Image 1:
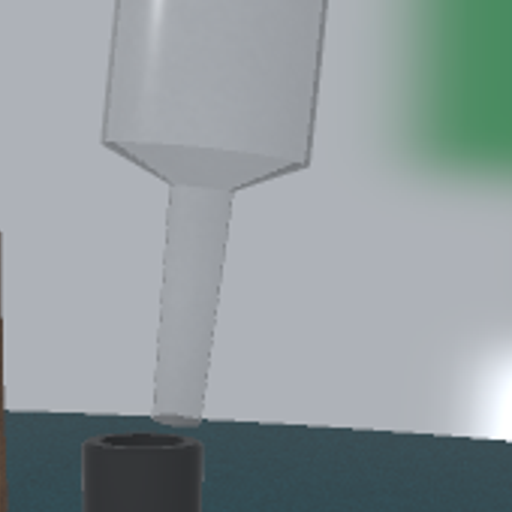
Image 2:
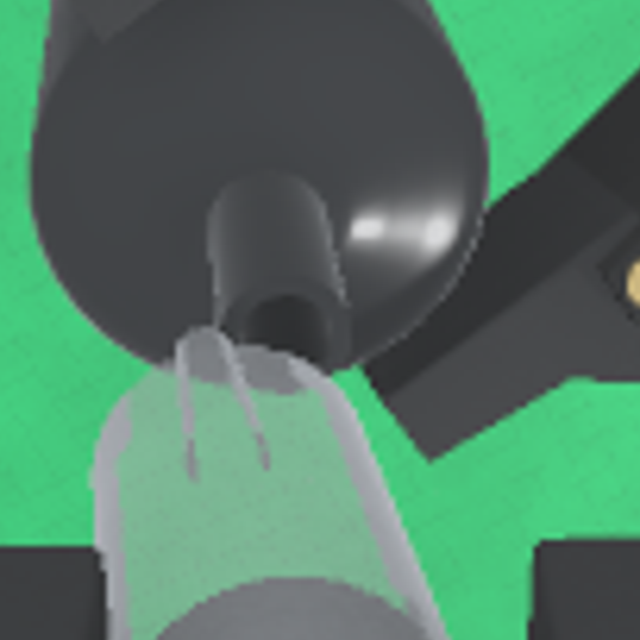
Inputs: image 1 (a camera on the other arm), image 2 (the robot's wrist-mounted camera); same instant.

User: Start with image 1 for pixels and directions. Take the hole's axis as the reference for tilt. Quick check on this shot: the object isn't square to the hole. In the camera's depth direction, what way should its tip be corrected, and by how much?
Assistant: Toward the camera, 6°
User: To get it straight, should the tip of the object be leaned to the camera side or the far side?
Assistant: Lean it 6° to the camera side.
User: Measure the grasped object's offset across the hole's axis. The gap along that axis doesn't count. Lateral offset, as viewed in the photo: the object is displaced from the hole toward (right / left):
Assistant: Right
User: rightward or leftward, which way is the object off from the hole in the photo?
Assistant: rightward
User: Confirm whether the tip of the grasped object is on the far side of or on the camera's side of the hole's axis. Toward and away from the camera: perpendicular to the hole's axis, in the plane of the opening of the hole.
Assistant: far side
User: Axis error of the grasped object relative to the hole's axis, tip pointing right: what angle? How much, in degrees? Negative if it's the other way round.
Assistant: -5
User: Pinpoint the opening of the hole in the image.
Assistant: (142, 440)
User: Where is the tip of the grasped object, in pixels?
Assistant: (176, 420)
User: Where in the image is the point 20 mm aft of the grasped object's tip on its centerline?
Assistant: (200, 198)
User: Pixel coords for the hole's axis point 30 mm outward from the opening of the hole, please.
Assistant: (144, 86)
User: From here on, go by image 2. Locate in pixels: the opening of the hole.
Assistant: (286, 338)
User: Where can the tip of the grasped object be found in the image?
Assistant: (204, 354)
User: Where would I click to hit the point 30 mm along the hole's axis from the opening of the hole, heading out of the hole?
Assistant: (321, 553)
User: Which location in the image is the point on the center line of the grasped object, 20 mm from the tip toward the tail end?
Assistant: (226, 453)
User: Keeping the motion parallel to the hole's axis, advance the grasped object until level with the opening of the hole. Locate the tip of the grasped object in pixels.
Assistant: (203, 348)
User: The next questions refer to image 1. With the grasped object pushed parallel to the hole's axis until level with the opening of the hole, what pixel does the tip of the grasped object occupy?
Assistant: (176, 431)
